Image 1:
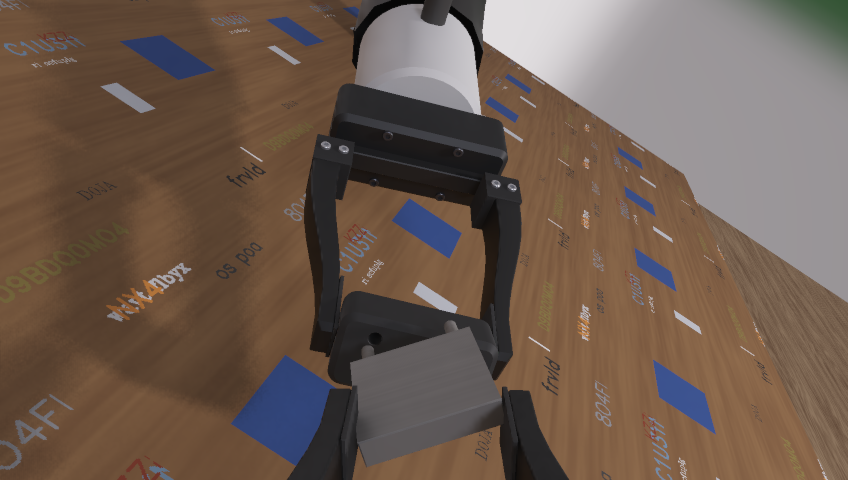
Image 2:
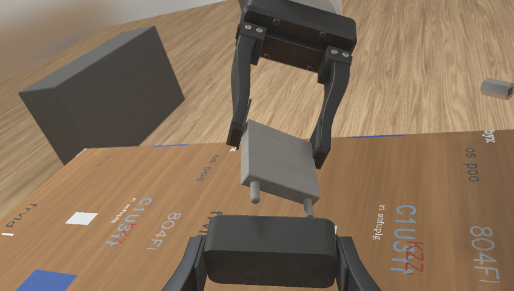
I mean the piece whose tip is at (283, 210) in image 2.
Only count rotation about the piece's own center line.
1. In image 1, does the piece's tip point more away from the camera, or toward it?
Away
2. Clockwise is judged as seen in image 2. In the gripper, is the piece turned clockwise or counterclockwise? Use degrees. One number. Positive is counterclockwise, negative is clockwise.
-14
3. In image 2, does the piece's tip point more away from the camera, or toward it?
Toward
